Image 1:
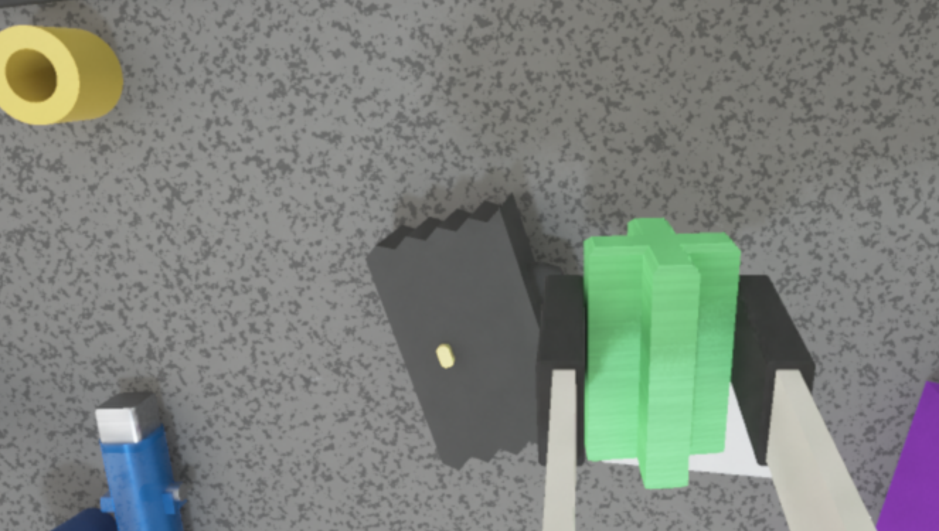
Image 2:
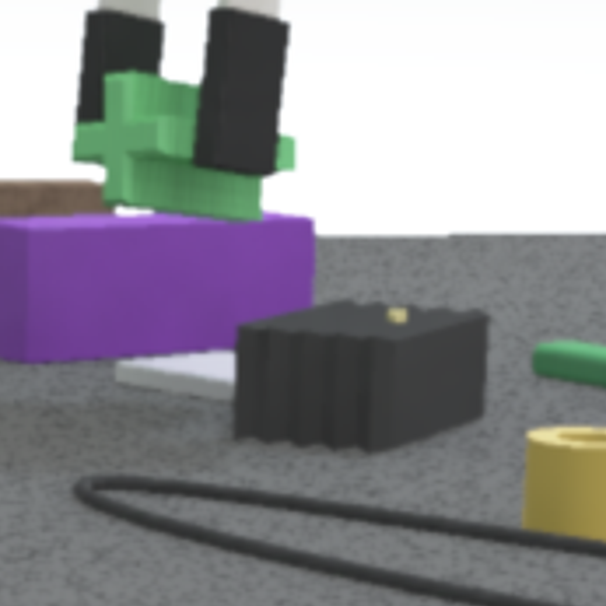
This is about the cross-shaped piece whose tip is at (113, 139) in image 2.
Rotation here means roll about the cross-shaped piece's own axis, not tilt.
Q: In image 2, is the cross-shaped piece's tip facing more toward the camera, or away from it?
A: toward

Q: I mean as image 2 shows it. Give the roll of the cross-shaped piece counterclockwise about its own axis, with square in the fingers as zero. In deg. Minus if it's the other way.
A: 6

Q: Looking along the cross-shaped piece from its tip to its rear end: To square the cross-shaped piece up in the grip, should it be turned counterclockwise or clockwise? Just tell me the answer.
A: clockwise
